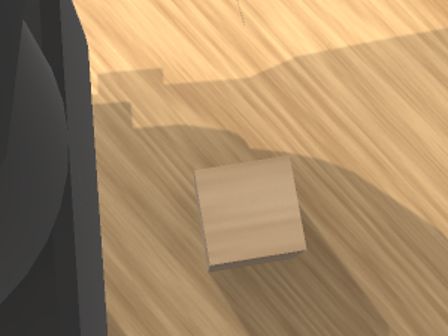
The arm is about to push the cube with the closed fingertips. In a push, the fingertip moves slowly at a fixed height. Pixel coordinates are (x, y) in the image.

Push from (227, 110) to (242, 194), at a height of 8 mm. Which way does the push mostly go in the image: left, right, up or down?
down

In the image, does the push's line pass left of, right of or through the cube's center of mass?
Through it

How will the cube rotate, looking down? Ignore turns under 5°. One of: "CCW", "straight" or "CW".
straight
